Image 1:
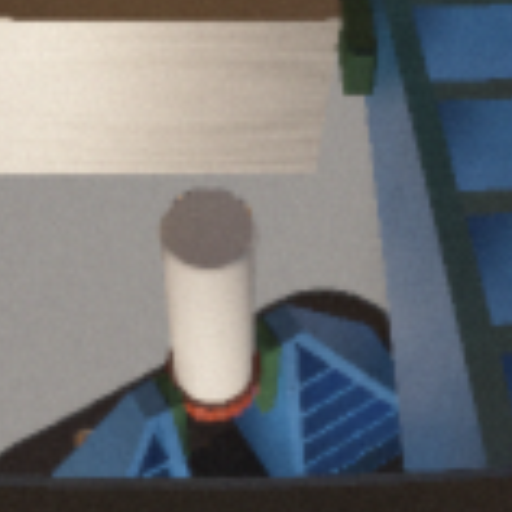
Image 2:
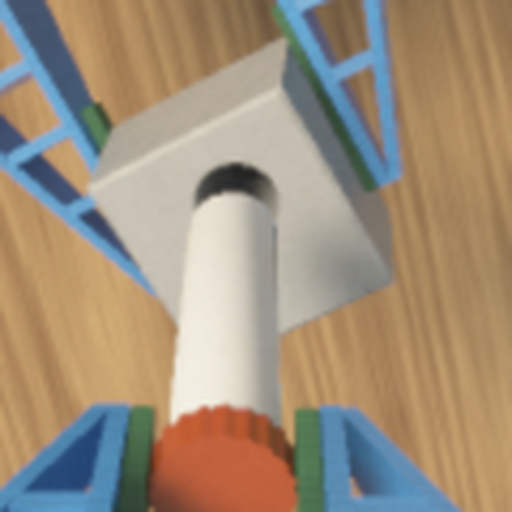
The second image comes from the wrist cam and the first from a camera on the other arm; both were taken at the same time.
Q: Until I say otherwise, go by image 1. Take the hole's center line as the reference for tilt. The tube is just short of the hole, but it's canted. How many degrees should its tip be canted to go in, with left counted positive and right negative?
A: -2°
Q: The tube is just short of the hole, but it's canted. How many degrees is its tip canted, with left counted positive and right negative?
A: +2°
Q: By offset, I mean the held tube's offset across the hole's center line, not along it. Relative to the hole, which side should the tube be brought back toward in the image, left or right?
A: Left
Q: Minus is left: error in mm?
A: 5 mm
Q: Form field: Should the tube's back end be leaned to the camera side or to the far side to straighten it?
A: The back end should be leaned 3° to the camera side.
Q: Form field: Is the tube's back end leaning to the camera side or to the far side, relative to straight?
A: The back end leans 3° to the far side.
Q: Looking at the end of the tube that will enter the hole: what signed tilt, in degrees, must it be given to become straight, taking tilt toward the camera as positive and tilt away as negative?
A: -3°
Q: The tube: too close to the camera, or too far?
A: Too close
